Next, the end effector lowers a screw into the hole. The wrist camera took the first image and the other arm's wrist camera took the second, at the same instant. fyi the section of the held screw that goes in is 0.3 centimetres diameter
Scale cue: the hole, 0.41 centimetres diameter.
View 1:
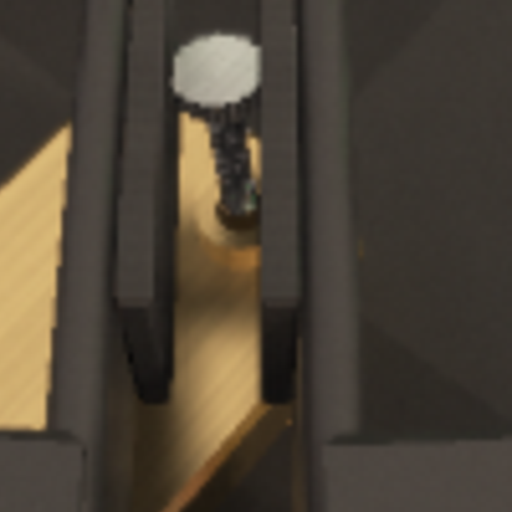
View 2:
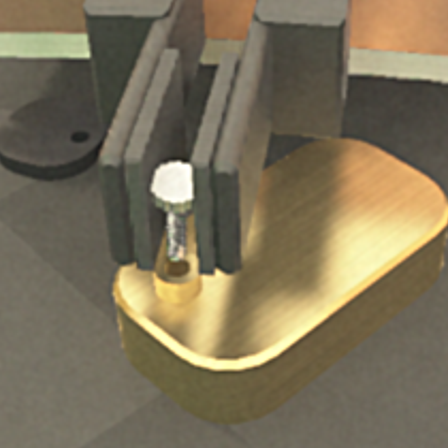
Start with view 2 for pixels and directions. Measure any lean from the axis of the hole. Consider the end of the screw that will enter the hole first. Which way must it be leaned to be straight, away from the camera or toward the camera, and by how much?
Toward the camera, 11°
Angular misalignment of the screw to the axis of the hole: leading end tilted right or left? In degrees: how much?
left, 3 deg
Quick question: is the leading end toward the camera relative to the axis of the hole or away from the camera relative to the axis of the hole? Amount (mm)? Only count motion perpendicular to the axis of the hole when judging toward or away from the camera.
away, 0.5 mm
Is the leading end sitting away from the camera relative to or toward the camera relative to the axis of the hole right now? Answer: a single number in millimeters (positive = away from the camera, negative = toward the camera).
0.5
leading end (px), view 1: [239, 202]
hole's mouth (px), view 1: [239, 210]
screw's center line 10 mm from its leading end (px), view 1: [226, 124]
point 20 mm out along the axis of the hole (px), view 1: [237, 86]
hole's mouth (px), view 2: [177, 267]
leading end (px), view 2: [176, 252]
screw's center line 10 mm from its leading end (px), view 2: [176, 210]
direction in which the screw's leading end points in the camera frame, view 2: [-0.03, 0.48, 0.88]
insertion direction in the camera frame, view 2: [0.04, 0.63, 0.77]
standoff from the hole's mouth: 2.6 mm
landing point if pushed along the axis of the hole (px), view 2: [177, 265]
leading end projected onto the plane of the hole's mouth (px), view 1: [240, 216]
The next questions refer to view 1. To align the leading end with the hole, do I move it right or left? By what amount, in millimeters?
0.0 mm
